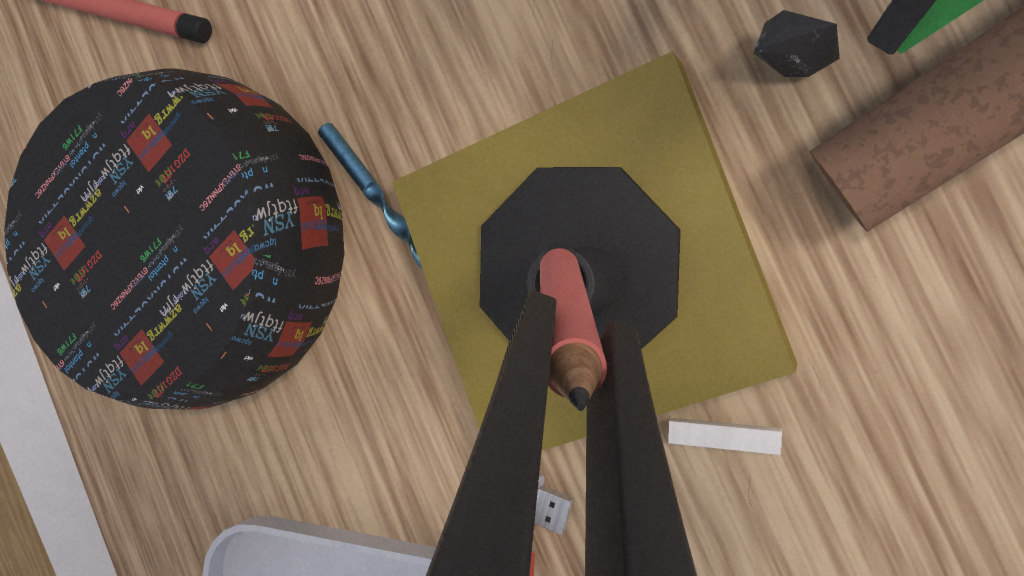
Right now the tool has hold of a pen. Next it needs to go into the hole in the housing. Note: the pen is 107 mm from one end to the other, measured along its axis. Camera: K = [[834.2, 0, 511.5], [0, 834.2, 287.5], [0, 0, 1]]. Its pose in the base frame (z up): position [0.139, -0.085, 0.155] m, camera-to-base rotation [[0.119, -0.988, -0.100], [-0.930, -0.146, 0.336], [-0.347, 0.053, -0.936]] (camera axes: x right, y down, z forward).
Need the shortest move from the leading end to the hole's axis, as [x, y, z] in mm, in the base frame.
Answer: [-6.7, 1.5, 0.0]
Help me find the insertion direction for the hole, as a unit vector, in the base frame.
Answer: [0.00, 0.00, -1.00]
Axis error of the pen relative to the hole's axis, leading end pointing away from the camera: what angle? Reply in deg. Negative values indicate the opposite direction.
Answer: 18
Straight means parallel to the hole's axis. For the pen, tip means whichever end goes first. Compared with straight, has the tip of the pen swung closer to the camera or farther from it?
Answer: farther
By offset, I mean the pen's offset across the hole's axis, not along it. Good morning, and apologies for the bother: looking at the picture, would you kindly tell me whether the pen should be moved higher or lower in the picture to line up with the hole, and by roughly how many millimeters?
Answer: Lower, by 6 mm
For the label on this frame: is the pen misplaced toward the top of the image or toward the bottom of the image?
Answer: Top
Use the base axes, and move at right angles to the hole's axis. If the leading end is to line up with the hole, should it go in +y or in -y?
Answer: +y
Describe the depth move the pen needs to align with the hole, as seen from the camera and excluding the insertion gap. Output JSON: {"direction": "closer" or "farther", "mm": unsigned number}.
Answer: {"direction": "farther", "mm": 3}
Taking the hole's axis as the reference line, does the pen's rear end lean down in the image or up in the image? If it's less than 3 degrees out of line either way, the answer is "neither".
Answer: down
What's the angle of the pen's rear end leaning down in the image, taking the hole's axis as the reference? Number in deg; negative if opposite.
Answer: 11
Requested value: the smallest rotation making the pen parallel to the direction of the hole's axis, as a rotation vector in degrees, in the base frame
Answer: [-20, 7, 0]
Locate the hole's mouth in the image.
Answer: (559, 283)
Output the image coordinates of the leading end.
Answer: (557, 259)
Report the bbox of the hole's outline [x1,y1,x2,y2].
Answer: [534, 256, 585, 310]
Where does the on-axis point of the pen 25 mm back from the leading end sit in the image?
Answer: (561, 279)
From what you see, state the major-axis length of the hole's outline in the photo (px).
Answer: 53
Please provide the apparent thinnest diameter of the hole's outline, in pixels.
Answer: 51
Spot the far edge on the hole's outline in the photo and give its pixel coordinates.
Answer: (534, 286)
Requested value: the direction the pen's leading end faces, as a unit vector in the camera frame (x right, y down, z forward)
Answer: [0.03, -0.21, 0.98]
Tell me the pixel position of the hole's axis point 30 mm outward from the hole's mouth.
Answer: (521, 289)
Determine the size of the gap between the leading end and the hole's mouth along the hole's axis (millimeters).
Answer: 9
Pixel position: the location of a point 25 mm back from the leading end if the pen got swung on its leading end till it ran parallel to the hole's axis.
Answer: (525, 262)
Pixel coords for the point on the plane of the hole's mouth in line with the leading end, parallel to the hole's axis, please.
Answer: (568, 259)
